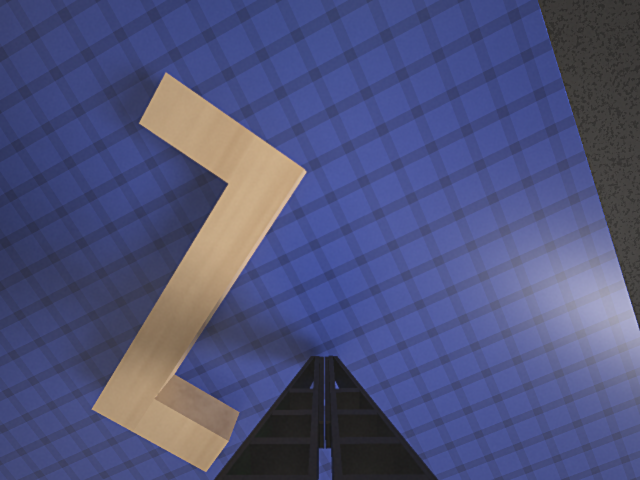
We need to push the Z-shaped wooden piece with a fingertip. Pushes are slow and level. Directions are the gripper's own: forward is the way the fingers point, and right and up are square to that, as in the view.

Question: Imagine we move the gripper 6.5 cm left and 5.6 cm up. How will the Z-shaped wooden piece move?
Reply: It slides, and turns counterclockwise by about 25° (seen from above).

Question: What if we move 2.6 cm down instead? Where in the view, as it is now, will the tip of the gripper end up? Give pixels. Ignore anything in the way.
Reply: (324, 421)

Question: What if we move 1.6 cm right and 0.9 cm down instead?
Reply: (362, 386)

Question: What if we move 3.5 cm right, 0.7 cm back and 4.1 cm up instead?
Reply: (423, 272)
